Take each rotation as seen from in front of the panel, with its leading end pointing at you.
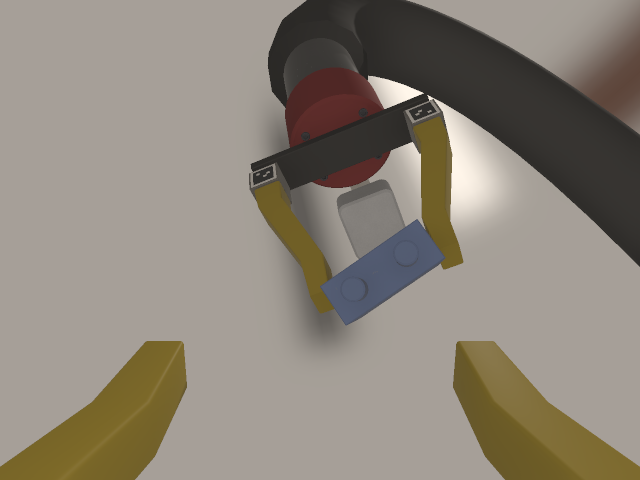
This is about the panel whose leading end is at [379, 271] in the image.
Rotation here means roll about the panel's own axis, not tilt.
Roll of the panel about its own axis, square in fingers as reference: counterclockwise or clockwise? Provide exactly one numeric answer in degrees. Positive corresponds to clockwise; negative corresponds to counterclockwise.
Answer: -15
